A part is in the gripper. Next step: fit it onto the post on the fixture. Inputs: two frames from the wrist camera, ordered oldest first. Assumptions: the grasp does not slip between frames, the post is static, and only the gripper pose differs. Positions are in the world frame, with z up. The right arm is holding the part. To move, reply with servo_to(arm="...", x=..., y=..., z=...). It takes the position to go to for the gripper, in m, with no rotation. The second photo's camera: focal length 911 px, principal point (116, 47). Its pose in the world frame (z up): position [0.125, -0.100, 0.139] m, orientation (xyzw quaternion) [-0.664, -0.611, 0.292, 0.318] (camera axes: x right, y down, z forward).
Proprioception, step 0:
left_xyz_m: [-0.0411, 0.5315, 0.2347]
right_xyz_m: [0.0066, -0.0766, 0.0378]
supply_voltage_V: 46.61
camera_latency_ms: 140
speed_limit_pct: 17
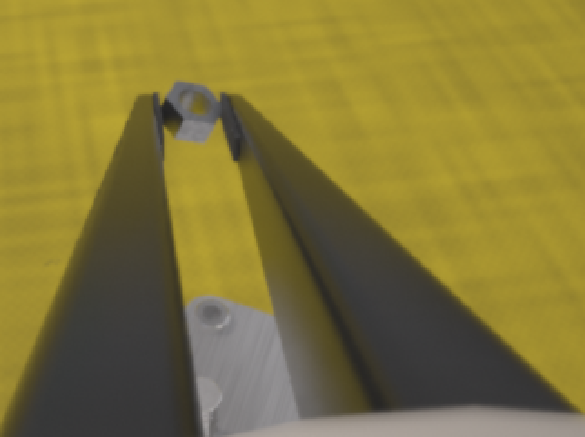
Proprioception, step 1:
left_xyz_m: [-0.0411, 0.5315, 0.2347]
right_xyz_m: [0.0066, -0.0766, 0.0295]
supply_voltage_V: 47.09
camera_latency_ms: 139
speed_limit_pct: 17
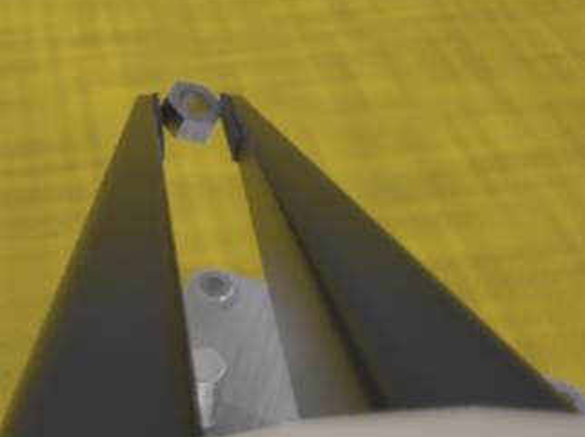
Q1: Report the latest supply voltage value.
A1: 47.09 V

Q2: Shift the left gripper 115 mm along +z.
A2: servo_to(arm="left", x=-0.0411, y=0.5315, z=0.3497)

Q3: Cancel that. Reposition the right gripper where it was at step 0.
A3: servo_to(arm="right", x=0.0066, y=-0.0766, z=0.0378)
